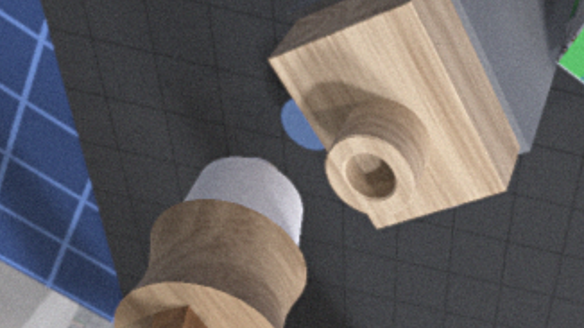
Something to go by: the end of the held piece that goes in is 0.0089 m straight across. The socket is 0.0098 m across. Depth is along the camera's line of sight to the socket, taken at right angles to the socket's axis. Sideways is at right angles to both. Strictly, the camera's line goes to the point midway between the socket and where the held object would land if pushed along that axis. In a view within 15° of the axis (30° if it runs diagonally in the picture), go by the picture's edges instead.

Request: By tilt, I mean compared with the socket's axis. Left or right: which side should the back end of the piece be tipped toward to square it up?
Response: Left

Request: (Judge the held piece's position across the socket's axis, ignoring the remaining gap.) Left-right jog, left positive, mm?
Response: -16.7 mm

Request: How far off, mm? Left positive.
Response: 16.7 mm
